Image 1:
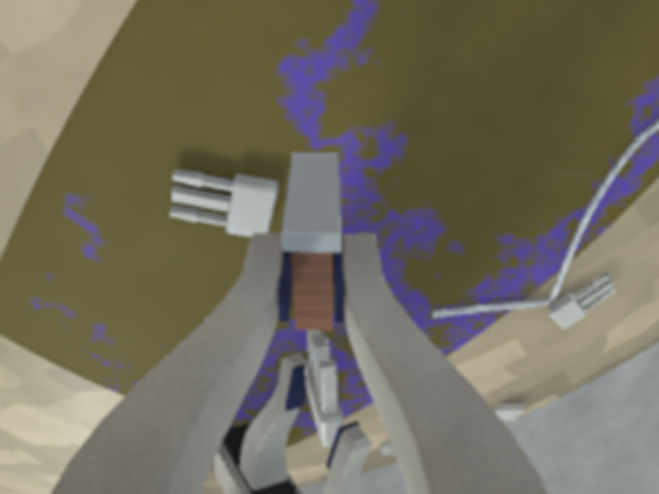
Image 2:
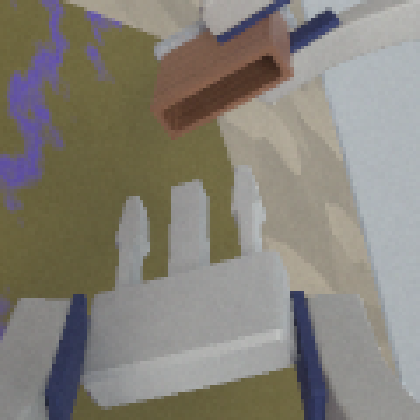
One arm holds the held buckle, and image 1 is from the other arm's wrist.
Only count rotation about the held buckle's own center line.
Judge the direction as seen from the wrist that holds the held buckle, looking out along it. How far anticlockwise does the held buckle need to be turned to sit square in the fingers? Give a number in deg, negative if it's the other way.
-18.1
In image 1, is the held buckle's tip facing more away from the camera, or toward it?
Toward
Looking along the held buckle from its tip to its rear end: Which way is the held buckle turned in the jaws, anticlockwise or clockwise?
Clockwise
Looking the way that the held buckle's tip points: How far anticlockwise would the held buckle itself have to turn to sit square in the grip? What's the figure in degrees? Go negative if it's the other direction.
-18.1
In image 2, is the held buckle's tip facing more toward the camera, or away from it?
Away
